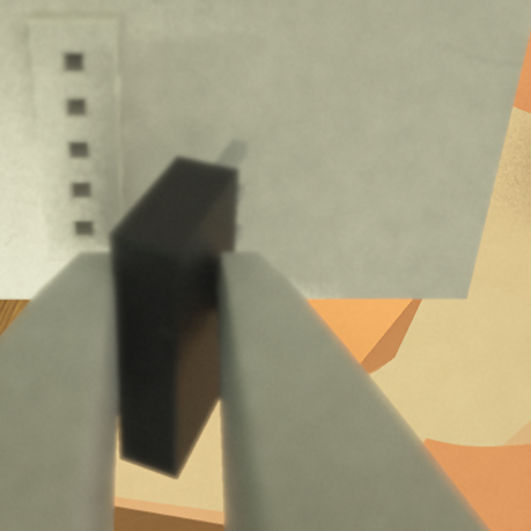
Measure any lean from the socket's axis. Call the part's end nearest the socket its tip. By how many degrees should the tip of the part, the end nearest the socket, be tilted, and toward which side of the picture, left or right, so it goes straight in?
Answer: 24° to the left

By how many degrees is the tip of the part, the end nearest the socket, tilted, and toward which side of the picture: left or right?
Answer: 24° to the right

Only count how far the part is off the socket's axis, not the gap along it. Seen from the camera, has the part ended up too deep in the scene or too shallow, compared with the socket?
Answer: Too deep

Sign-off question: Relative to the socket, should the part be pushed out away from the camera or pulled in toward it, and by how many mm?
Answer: In toward the camera, 7.1 mm

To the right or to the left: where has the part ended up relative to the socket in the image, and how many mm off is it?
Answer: To the right, 17.0 mm

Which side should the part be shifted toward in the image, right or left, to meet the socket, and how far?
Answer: Left, 17.0 mm

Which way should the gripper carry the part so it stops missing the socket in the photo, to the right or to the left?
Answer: It should carry it to the left.
